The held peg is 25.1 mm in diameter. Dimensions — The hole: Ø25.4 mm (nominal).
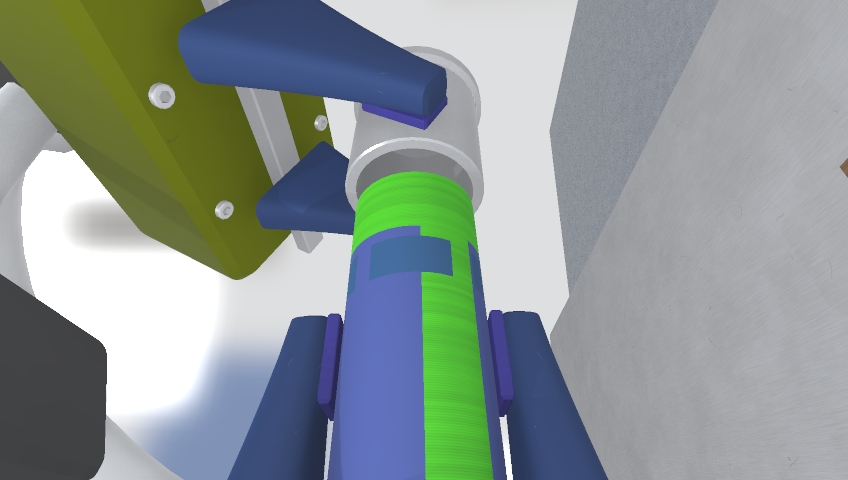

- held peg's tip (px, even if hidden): x=414, y=208
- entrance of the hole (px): x=414, y=194
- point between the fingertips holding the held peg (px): x=415, y=324
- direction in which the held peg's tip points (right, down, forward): [-0.02, -0.78, 0.62]
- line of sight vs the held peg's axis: 47°
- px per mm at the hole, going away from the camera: 3.3
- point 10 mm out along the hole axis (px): x=413, y=229
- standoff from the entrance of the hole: 2 mm
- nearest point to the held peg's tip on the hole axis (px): x=414, y=201
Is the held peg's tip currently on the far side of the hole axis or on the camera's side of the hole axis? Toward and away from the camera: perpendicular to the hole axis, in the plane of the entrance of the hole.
far side
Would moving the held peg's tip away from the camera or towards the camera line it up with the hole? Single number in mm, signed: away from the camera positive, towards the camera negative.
-2
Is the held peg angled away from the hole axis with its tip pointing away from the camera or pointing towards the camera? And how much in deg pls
0°
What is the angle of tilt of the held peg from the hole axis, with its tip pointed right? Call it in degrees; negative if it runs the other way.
-2
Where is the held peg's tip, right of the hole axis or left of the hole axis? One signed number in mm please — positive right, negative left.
0
